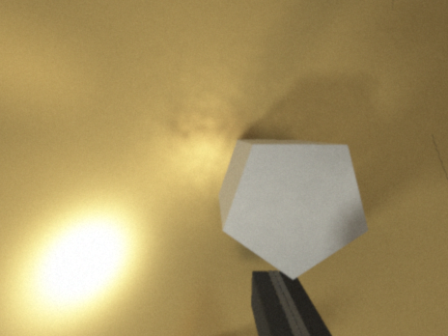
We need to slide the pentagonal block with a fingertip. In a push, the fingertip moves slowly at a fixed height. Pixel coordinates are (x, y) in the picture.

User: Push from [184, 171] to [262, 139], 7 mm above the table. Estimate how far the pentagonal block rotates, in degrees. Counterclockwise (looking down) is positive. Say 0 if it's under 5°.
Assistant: -36
